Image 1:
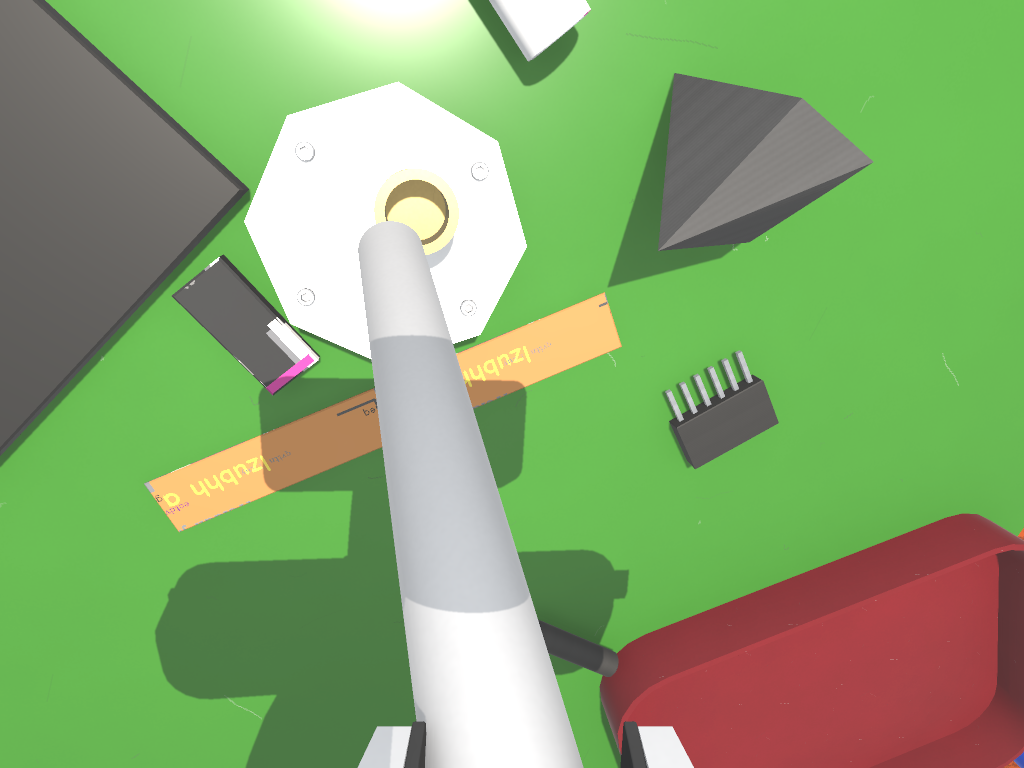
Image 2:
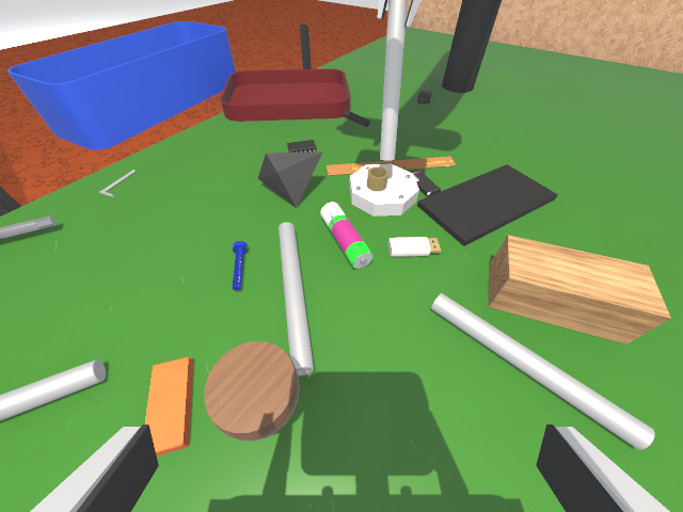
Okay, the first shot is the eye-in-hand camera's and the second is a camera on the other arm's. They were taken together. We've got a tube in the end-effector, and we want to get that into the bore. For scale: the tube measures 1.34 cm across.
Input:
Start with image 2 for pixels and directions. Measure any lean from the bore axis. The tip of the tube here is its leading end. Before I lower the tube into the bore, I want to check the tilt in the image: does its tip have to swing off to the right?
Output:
No
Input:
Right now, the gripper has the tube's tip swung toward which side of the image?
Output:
Right
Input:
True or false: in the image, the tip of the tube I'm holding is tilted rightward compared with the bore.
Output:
True
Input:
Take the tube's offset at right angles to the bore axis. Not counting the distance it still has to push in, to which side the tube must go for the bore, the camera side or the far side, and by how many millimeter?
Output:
To the camera side, 7 mm.
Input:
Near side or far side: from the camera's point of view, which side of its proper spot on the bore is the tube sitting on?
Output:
Far side
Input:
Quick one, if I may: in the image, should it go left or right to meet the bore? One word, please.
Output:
left
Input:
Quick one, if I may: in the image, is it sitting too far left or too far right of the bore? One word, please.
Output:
right
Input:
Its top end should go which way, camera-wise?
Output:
Toward the camera.
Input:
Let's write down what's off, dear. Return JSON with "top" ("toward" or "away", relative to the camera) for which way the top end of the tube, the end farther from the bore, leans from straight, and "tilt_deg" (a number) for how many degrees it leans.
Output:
{"top": "away", "tilt_deg": 19}
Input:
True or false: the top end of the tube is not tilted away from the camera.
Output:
False
